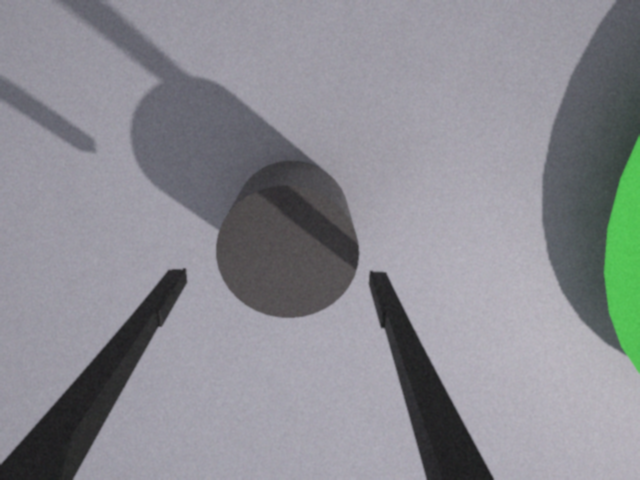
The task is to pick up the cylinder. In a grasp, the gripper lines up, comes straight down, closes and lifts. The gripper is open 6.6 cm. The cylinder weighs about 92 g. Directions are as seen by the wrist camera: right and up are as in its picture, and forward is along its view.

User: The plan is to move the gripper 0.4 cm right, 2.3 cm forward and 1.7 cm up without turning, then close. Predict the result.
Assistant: It's held firmly, and lifts cleanly.

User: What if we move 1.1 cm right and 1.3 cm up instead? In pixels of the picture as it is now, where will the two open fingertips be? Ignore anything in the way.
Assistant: (218, 240) and (399, 242)

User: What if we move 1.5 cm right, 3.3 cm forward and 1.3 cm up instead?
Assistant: (244, 238) and (395, 240)

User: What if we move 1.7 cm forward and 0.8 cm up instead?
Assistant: (199, 252) and (364, 254)
